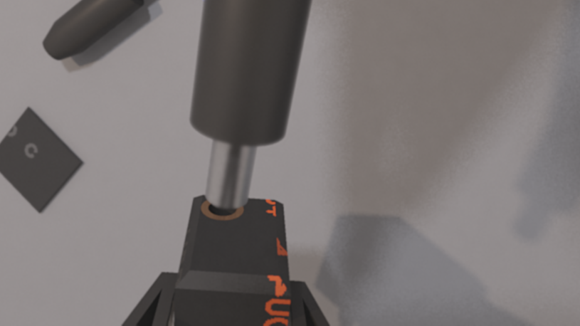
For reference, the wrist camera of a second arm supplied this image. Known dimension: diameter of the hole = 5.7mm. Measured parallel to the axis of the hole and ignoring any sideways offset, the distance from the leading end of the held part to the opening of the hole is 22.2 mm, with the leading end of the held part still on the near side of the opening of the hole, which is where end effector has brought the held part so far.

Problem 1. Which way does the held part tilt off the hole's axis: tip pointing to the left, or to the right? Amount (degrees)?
5° left
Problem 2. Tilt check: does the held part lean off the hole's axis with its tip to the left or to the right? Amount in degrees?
5° left
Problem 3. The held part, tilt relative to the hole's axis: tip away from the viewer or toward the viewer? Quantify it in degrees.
0°
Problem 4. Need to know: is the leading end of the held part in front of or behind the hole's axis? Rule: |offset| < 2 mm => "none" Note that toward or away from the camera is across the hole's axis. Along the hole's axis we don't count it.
in front
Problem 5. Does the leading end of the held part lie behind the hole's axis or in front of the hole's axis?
in front
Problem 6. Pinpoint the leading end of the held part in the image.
x=225, y=202
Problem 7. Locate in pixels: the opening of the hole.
x=222, y=208
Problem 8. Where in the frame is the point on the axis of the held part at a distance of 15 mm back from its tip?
x=242, y=93
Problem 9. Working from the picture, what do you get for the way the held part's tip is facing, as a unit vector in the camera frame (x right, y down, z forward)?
[-0.15, 0.90, 0.41]
